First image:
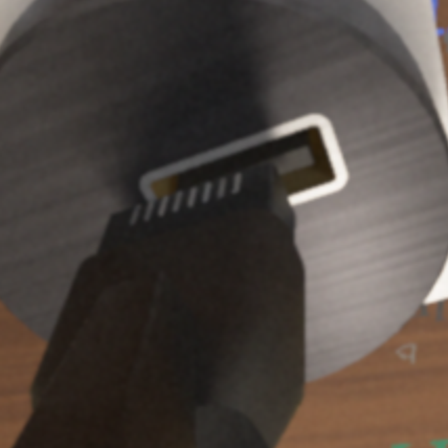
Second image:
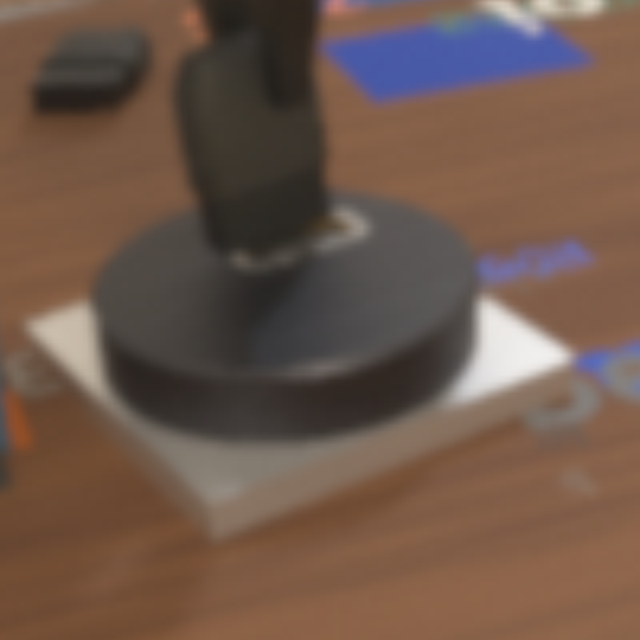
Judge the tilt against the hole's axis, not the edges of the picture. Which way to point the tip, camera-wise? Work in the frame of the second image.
Away from the camera.
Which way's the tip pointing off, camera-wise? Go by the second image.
Toward the camera.
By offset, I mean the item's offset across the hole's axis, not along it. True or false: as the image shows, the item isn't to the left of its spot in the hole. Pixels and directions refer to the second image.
False
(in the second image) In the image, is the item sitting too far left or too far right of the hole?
Left
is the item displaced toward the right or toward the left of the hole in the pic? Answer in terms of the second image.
toward the left
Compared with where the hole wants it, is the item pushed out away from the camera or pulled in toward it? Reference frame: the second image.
Pulled in
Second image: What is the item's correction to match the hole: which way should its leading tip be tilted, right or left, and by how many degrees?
Left, 4 degrees
